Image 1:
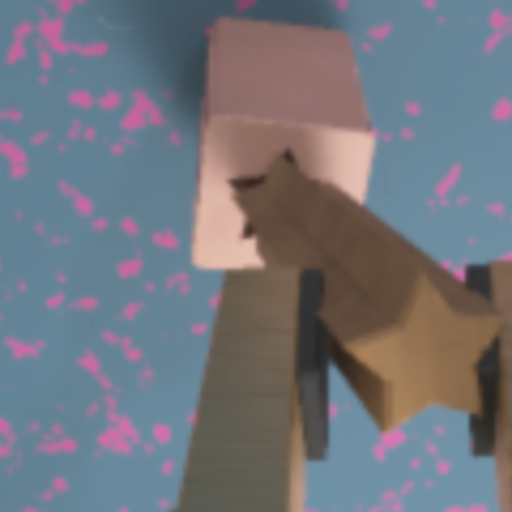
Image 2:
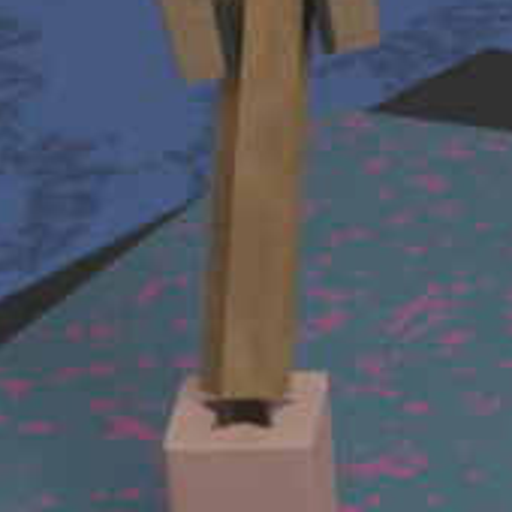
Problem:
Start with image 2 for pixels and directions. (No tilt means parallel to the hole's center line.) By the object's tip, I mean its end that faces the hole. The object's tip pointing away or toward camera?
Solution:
toward
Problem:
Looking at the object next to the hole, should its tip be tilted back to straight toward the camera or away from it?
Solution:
Its tip should be tilted back away from the camera.
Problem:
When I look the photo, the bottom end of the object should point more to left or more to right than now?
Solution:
right
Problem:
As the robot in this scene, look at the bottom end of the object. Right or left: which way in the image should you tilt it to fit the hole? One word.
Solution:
right
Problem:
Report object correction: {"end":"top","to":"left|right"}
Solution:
{"end":"top","to":"left"}
